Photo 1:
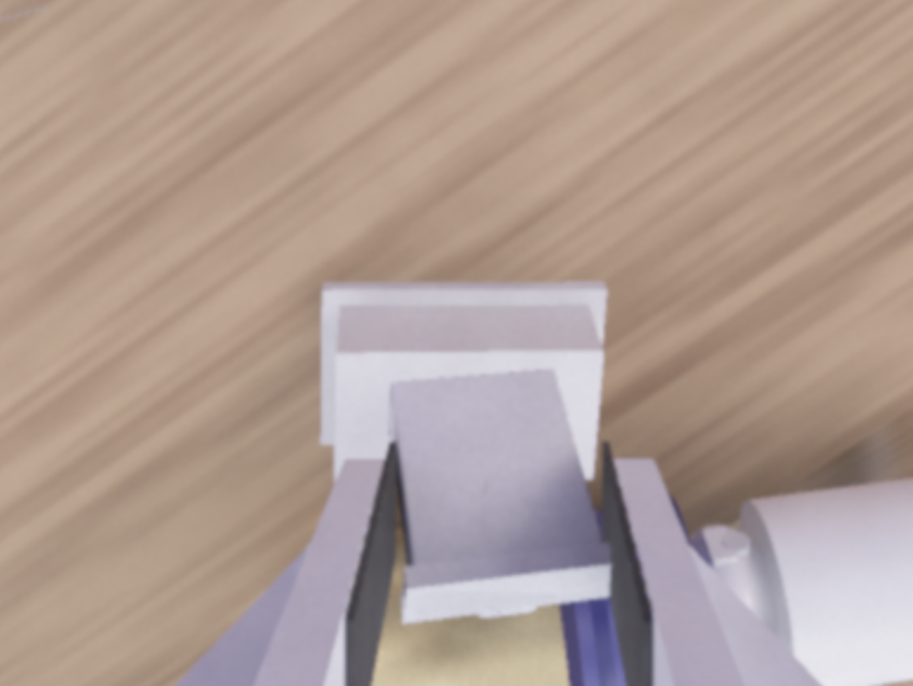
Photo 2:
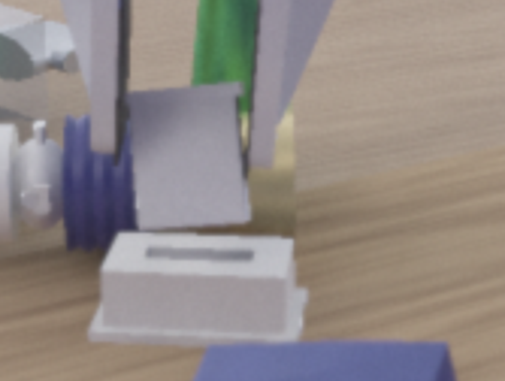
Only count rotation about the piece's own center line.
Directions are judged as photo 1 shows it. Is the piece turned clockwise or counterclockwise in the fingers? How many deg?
clockwise, 6 deg
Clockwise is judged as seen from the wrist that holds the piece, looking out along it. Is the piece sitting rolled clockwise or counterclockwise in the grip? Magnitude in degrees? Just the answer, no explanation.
clockwise, 6 deg
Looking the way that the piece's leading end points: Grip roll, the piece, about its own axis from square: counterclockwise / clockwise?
clockwise
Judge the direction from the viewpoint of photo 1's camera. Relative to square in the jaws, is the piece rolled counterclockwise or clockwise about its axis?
clockwise
